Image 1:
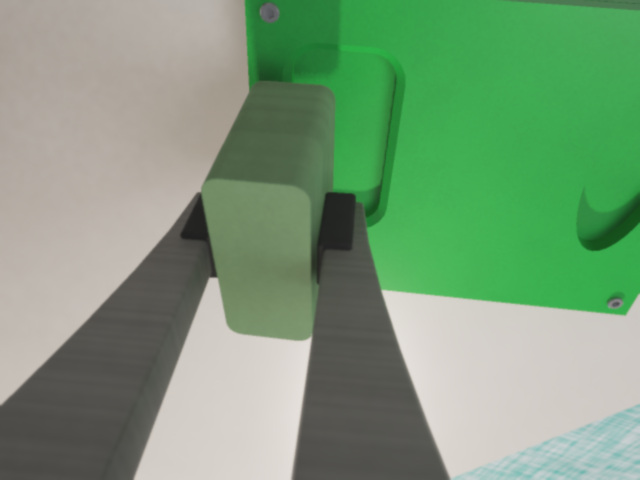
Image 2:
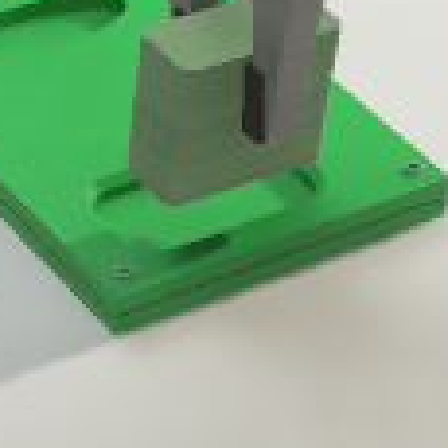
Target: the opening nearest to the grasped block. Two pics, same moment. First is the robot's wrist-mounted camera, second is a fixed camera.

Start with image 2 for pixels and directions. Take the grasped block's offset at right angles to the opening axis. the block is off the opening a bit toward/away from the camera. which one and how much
toward, 8.7 mm

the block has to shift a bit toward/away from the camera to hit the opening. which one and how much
away, 8.7 mm

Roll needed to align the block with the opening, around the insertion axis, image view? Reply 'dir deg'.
cw 2

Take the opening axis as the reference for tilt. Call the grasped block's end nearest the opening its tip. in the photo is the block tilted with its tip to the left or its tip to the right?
left

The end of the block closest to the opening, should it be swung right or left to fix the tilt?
It should be swung right.

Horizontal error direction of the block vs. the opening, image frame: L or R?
R

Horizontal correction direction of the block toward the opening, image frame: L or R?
L

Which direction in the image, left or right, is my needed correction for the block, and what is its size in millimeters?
Left, 3.5 mm
